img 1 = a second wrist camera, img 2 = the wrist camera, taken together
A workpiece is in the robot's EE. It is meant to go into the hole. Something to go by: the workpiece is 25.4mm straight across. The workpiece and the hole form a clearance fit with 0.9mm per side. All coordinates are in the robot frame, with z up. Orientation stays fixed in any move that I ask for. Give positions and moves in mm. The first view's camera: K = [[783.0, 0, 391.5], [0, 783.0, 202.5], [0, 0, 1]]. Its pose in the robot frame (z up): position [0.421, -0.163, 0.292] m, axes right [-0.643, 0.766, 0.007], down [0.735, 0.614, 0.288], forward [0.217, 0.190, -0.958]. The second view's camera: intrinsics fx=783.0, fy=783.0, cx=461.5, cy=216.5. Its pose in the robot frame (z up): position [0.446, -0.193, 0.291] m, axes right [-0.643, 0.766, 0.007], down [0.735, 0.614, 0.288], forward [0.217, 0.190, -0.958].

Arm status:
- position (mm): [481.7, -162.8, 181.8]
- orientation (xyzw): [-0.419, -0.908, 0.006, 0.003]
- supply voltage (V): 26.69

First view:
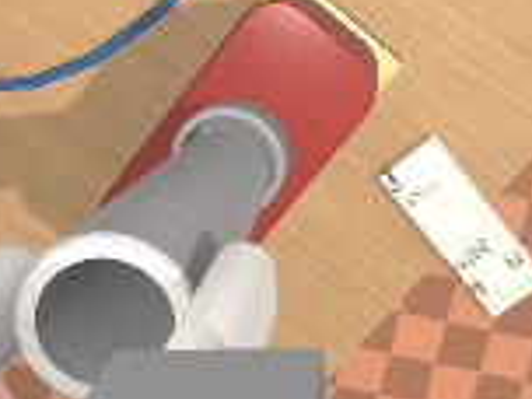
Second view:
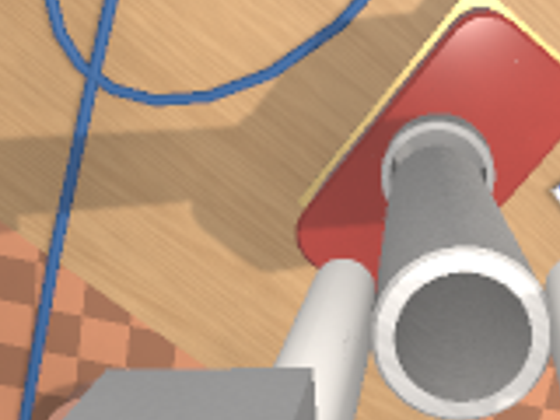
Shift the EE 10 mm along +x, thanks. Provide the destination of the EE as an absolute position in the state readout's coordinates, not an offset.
[491.7, -162.8, 181.8]
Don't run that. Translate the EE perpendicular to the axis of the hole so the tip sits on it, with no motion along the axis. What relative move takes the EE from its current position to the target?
[-1.4, -1.2, 0.0]
